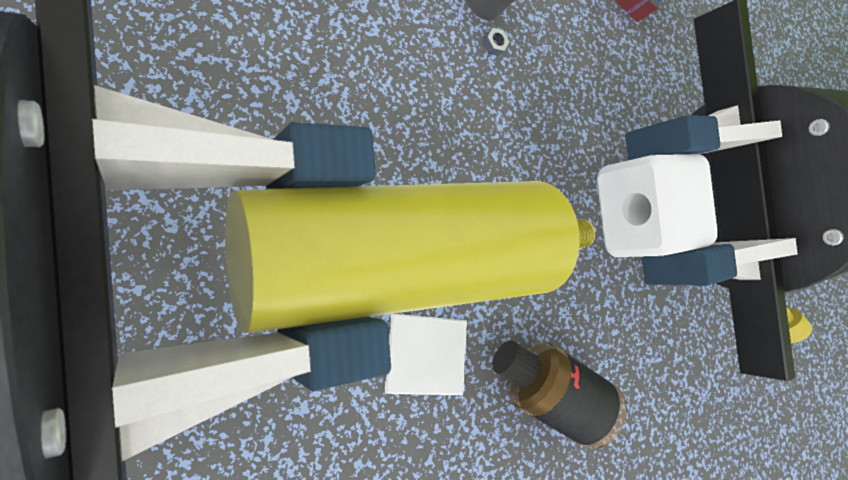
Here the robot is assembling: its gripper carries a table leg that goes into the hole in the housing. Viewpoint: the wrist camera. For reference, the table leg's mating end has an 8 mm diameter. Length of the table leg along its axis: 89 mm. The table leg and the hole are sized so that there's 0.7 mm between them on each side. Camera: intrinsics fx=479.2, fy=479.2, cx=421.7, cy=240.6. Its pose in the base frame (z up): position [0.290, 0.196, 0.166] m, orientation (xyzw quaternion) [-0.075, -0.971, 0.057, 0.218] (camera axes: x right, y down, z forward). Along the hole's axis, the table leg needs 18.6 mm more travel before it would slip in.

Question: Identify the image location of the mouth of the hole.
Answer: [636, 209]
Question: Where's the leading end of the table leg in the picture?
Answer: [583, 233]
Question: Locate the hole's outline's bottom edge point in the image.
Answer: [638, 225]
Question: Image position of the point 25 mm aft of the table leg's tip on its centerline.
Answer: [513, 239]
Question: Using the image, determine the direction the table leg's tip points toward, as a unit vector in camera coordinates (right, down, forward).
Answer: [0.86, -0.06, 0.51]
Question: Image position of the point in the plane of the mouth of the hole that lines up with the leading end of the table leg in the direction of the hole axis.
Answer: [627, 227]
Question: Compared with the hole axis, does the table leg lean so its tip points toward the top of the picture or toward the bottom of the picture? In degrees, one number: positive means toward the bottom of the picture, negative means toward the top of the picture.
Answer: 3
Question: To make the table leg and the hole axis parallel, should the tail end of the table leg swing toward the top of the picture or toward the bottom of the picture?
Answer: down
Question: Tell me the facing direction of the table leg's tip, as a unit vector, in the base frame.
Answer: [-0.99, 0.04, -0.10]
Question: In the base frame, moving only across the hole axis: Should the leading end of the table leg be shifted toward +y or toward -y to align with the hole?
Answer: -y
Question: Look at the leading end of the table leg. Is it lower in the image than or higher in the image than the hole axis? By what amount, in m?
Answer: 0.0047 m lower
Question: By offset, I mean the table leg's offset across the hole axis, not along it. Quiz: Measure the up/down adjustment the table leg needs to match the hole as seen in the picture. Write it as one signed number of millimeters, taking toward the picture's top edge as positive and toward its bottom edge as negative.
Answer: +4.7 mm
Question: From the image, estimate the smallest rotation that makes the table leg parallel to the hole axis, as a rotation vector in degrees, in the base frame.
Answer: [0, 1, 2]
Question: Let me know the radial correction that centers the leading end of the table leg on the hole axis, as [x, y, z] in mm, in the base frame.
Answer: [-0.3, -4.4, 3.9]
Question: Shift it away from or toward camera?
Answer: Toward
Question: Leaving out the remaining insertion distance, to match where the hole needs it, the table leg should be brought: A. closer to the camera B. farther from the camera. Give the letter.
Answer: A
